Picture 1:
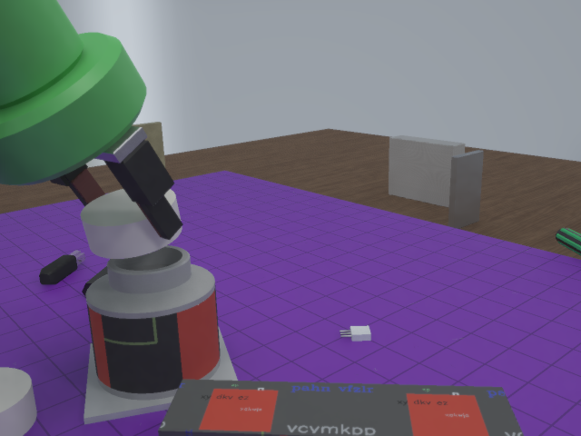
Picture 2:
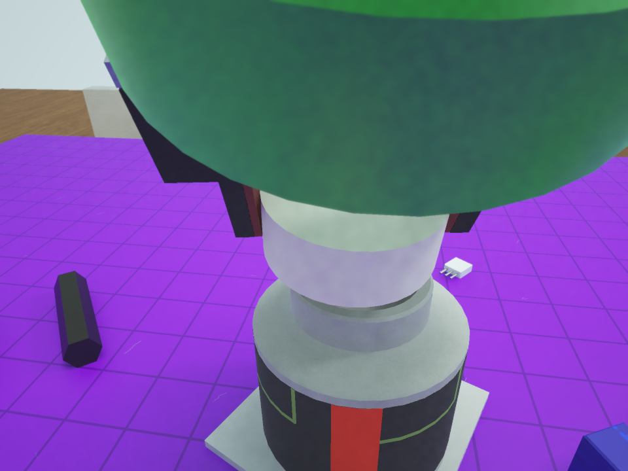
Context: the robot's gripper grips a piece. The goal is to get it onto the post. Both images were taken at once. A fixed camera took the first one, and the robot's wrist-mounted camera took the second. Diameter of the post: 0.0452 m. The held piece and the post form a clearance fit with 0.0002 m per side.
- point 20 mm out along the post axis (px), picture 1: (145, 223)
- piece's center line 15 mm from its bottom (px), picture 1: (130, 211)
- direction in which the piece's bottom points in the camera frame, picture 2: [-0.03, 0.77, 0.64]

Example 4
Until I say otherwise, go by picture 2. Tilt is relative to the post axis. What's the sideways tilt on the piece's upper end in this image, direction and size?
Right, 3°

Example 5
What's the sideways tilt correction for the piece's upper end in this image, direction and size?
Left, 3°
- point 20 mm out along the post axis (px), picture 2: (363, 217)
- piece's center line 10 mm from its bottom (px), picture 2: (351, 215)
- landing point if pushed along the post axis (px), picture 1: (139, 258)
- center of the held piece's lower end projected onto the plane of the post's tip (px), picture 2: (348, 279)
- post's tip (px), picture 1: (148, 258)
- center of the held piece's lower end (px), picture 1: (136, 235)

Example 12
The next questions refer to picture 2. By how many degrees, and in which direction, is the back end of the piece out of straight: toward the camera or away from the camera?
10°, toward the camera

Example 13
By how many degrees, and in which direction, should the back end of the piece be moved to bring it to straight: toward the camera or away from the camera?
10°, away from the camera
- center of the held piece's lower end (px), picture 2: (349, 243)
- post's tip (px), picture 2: (360, 273)

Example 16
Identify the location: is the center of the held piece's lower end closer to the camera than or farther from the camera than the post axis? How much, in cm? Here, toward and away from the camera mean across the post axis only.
closer, 0.38 cm

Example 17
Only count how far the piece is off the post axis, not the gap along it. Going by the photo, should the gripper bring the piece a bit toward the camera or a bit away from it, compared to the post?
A bit away from the camera, 3.8 mm.

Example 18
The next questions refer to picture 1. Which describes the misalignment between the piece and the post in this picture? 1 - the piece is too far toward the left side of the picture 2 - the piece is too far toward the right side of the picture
1

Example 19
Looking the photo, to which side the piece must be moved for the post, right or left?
Right
